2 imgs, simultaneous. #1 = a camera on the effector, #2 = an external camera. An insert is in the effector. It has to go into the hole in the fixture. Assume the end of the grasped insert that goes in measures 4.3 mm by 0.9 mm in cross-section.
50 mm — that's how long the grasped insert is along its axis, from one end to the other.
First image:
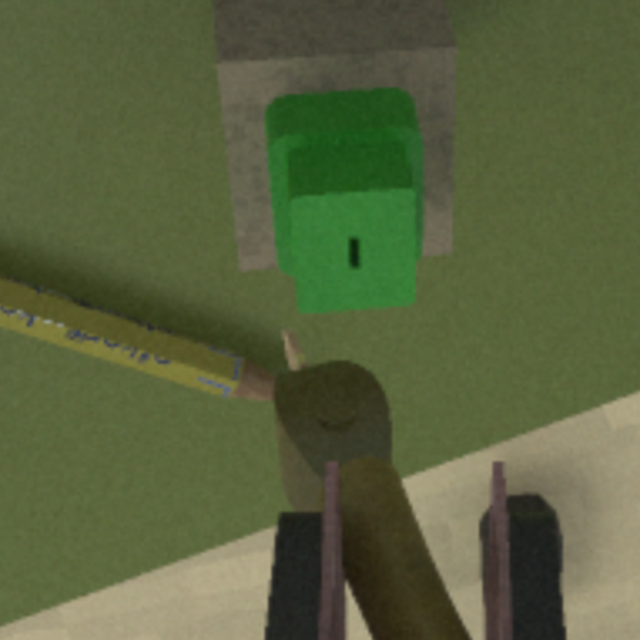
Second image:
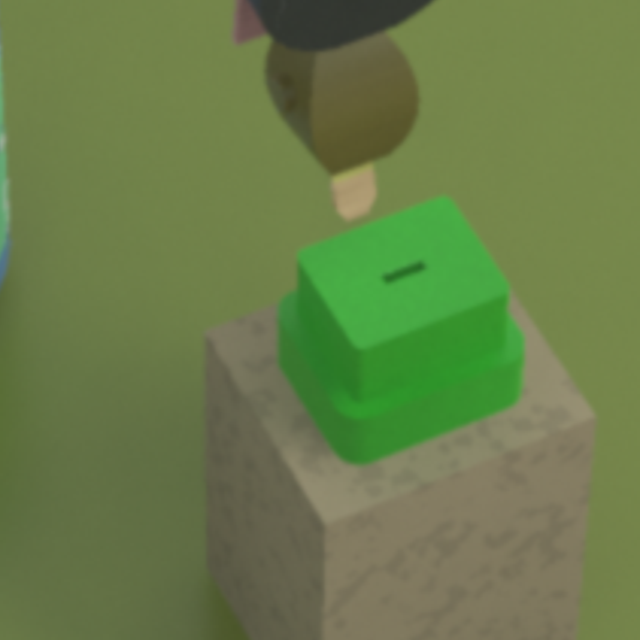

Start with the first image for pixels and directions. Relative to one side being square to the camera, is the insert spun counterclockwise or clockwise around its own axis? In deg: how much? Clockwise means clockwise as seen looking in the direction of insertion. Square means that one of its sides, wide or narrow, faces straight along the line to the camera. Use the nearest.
Hard to tell from this view: somewhere between 37° clockwise and 9° clockwise. I'd look again from closer, or from another side.
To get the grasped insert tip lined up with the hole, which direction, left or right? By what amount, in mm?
right, 9 mm
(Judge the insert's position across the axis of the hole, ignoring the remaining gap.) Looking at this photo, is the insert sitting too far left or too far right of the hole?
It's sitting too far left.
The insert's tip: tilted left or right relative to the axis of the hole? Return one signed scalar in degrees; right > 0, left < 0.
-13
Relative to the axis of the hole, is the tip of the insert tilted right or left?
left
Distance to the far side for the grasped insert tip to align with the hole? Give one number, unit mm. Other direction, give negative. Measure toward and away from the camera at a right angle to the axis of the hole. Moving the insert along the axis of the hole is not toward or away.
11
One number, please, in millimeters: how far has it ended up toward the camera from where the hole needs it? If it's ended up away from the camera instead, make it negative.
+11 mm
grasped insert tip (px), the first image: x=285, y=336
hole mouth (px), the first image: x=355, y=253
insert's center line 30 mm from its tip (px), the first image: x=381, y=551
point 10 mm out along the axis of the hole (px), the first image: x=363, y=310
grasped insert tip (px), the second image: x=356, y=215
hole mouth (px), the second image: x=403, y=271
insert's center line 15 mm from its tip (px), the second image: x=342, y=94
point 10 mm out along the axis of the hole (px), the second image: x=405, y=209
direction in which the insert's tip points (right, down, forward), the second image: [0.06, 0.74, 0.67]
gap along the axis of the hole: 25 mm
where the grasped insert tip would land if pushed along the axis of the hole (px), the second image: x=352, y=370
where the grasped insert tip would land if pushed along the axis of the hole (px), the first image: x=271, y=187
